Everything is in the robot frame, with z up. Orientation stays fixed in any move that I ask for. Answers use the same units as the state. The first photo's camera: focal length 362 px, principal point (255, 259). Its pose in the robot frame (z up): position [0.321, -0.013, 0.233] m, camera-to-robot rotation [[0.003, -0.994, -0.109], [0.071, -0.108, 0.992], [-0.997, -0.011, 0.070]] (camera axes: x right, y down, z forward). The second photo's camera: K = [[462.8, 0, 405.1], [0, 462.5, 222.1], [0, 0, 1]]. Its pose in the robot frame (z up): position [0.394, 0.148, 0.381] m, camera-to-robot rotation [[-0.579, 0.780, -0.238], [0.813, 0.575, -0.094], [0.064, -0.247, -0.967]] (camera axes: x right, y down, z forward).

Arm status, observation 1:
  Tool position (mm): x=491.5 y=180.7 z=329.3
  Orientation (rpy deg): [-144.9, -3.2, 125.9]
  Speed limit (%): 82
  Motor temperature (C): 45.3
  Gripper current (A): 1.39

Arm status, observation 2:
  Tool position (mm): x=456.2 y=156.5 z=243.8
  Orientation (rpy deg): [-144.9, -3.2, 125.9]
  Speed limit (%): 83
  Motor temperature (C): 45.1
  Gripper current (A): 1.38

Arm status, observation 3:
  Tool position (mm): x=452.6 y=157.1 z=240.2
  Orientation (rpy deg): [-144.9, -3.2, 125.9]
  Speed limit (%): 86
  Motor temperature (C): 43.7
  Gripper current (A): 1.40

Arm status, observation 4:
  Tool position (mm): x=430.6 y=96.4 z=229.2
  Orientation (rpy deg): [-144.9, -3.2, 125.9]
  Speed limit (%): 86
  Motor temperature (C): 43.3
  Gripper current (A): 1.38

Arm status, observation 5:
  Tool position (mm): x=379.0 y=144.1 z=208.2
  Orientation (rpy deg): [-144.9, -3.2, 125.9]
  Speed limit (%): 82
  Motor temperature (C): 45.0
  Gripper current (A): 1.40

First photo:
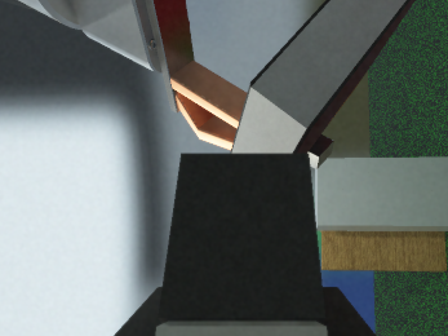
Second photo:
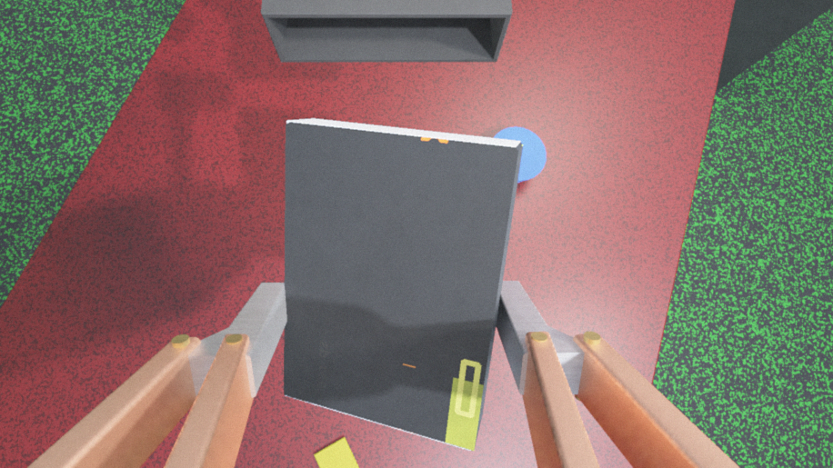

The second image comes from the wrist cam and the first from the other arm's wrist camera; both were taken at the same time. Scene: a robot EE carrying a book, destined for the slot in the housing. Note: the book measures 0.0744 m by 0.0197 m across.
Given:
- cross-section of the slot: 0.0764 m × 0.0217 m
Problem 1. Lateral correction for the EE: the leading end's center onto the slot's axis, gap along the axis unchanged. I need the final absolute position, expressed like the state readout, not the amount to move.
x=382.0 y=139.9 z=207.8
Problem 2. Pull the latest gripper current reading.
1.40 A
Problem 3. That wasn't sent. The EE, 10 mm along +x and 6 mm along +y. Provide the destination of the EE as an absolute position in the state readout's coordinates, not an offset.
x=389.0 y=150.1 z=208.2
